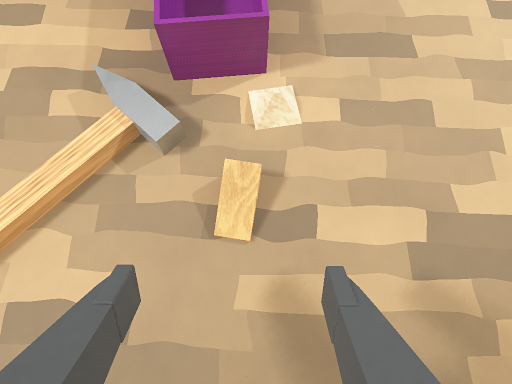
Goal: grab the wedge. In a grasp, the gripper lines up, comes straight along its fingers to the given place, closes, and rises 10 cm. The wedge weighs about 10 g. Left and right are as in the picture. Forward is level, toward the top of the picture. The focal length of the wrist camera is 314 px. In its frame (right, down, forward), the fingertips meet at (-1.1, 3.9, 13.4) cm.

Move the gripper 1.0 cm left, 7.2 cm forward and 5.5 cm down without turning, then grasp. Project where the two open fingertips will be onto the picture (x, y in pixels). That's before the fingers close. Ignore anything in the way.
(164, 176) and (282, 177)

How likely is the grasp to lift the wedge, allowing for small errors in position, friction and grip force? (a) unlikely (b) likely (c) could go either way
c

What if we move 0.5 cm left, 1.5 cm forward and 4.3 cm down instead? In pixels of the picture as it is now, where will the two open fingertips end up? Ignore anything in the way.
(159, 259) and (297, 260)

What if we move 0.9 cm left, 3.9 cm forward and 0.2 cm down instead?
(132, 198) and (298, 199)

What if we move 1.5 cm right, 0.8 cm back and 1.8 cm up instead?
(158, 303) and (375, 304)

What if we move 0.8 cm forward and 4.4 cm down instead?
(166, 274) and (306, 275)

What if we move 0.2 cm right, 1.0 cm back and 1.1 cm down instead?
(148, 308) and (324, 309)

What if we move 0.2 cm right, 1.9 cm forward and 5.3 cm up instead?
(91, 205) and (364, 207)

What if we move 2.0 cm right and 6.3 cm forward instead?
(194, 151) and (353, 152)
